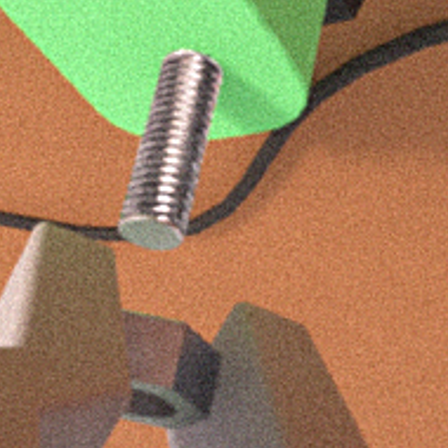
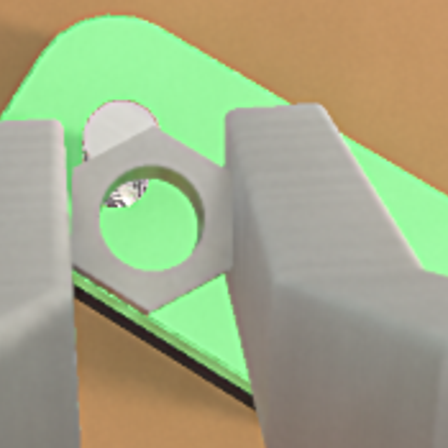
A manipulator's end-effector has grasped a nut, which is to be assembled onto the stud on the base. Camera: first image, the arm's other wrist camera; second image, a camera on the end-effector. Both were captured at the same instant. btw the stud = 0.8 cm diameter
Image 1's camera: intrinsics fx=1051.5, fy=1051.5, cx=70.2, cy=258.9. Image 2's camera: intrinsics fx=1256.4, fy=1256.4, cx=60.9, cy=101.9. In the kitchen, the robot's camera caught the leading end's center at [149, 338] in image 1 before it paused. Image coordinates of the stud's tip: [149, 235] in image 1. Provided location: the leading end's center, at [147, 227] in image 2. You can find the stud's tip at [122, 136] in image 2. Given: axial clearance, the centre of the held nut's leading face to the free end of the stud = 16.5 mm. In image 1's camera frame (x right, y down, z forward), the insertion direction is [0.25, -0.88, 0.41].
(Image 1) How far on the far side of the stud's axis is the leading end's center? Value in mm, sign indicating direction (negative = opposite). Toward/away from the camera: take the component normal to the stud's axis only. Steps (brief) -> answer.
Leading end at [149, 338], stud at [149, 235]
Gap along the axis ≈ 16.5 mm
Pushed straight on, it lands at [184, 196]
Its miss has a component of 45.6 px toward the camera
Scale that way ≈ 4.2 px/mm
Offset = 45.6 / 4.2 = 10.9 mm
Answer: -10.9
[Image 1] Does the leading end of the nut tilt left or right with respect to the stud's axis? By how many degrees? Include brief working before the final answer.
Leading end at [149, 338]
10 mm back along its center line: [126, 433]
If it were straight, that would be at [126, 433]
The difference has a component of 0.0 px right
At about 10.51 px/mm, that's 0.0 / 10.51 = 0.0 mm
Its rear end leans asin(0.0 / 10) = 0° that way
Answer: 0°
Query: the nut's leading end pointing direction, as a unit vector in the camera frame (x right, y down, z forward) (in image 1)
[0.25, -0.88, 0.41]
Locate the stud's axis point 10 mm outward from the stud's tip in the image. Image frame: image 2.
[125, 115]
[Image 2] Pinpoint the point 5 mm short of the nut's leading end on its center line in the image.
[150, 220]
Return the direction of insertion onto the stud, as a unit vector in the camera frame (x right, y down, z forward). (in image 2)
[0.02, 0.22, 0.98]
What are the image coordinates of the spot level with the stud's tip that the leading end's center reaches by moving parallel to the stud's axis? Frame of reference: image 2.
[139, 248]
